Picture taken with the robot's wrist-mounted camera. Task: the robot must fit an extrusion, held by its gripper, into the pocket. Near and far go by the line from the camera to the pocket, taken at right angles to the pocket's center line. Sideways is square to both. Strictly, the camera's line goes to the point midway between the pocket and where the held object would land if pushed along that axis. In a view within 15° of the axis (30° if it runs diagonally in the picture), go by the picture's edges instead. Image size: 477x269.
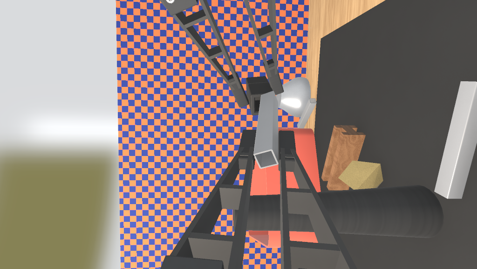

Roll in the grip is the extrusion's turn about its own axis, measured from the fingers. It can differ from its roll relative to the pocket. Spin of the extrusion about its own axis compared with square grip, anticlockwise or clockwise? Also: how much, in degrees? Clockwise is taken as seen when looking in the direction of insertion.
Anticlockwise, 21°

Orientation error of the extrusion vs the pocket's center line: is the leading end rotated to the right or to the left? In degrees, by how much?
Right, 11°

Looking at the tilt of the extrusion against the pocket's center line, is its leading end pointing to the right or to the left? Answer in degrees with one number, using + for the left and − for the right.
-11

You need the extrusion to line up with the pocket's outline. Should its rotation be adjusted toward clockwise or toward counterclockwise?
It should be adjusted toward clockwise.

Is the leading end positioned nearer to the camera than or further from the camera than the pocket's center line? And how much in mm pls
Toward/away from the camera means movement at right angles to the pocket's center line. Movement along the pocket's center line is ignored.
Nearer, 3.1 mm

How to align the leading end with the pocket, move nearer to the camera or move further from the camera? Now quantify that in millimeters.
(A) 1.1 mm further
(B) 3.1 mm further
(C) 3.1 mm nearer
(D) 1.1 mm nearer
B

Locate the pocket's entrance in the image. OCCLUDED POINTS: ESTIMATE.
(262, 104)

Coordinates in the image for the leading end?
(269, 98)

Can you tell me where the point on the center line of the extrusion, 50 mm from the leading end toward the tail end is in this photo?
(267, 137)

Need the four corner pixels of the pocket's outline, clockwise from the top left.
(255, 98), (270, 97), (270, 110), (255, 112)

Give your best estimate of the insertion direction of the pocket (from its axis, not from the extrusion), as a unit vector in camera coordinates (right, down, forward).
[-0.08, -0.54, 0.84]

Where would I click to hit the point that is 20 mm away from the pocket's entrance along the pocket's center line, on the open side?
(267, 117)

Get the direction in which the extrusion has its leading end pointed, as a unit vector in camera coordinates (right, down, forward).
[0.13, -0.55, 0.83]

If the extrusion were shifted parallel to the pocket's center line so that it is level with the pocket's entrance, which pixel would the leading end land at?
(269, 97)

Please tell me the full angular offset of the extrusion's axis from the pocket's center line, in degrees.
12°
